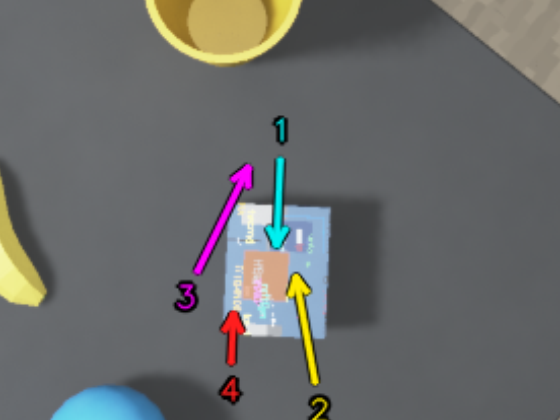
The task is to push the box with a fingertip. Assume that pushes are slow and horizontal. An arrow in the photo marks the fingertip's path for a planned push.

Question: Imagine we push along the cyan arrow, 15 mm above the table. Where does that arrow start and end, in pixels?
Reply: From (280, 159) to (276, 244)

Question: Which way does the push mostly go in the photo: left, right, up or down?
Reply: down

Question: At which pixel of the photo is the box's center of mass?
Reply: (275, 268)

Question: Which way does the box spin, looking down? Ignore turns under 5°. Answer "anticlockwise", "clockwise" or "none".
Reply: none
